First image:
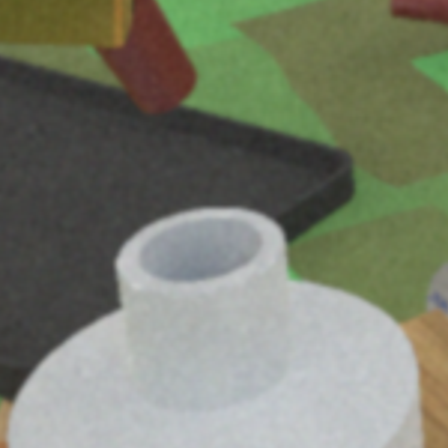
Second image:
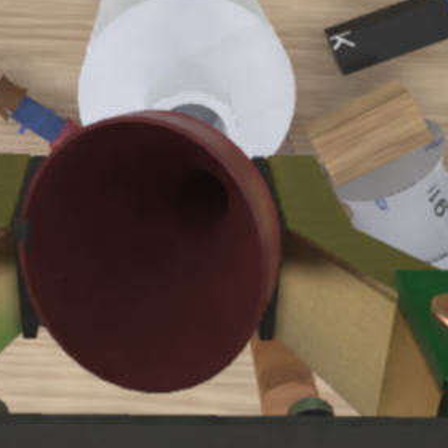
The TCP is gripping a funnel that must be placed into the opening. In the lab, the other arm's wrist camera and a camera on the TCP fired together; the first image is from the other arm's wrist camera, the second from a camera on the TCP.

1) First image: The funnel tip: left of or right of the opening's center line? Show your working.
Tip at (167, 87), opening at (201, 248)
Gap along the axis ≈ 24.9 mm
Pushed straight in, it lands at (183, 224)
Its miss has a component of 15.0 px left
Scale that way ≈ 6.26 px/mm
Offset = 15.0 / 6.26 = 2.4 mm
So: Left

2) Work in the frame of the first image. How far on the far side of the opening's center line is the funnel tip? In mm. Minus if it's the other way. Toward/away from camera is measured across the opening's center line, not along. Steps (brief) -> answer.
The first image: tip at (167, 87), opening at (201, 248)
The second image: tip at (233, 173), opening at (190, 137)
Let g be the gap along the axis, d the offset away from the first image's camera, and s the offset to the right in the first image
s ≈ -2.4 mm
In the first image it looks 26.0 mm out along the axis: 0.87 g + 0.49 d = 26.0
In the second image it looks 8.8 mm across the axis (right is positive): 1.0 d + 0.02 s = 8.8
Solving: g = 24.9 mm, d = 8.8 mm
So: 8.8

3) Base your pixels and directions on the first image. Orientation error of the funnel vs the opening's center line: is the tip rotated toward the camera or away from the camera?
Away

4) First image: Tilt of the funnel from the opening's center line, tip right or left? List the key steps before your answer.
Tip at (167, 87)
10 mm back along its center line: (139, 46)
If it were straight, that would be at (160, 30)
The difference has a component of 22.3 px left
At about 6.46 px/mm, that's 22.3 / 6.46 = 3.5 mm
Its rear end leans asin(3.5 / 10) = 20° that way, so its tip points right
So: Right

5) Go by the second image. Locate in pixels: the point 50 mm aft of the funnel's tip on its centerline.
(162, 229)

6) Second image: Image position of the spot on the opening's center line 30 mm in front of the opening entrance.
(198, 199)

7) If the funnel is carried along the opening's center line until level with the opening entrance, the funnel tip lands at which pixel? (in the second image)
(222, 125)
